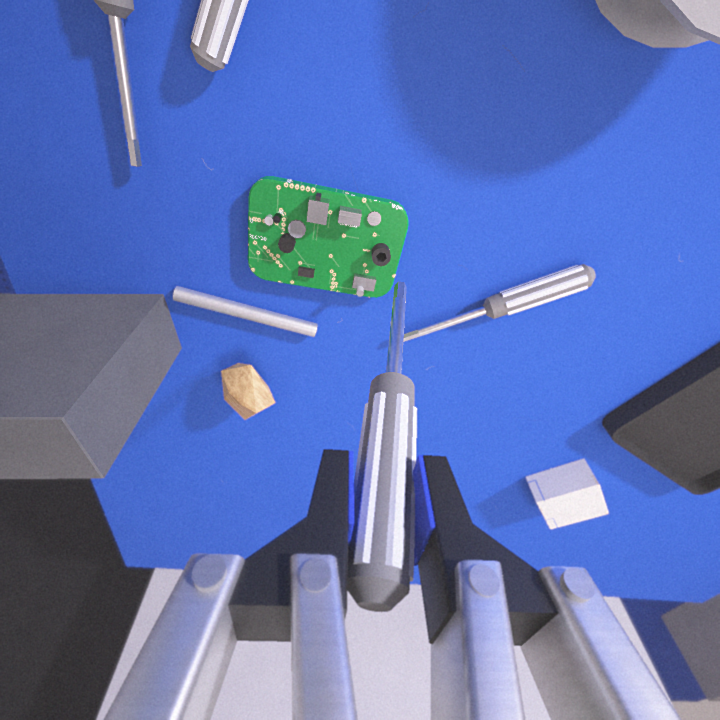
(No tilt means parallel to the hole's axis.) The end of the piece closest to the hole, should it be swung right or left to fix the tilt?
It should be swung left.
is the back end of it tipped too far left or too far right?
left
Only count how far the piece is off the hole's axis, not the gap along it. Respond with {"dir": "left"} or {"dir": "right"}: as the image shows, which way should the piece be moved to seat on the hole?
{"dir": "left"}
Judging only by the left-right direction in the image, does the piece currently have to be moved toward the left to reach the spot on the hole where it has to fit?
Yes
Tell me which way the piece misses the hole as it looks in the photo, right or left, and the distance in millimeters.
Right, 5 millimeters
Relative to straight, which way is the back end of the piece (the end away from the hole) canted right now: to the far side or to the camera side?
Far side
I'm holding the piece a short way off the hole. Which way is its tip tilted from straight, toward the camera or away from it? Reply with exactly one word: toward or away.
toward
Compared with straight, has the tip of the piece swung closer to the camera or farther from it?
closer
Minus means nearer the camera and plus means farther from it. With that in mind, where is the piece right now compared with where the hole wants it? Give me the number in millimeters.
-6 mm
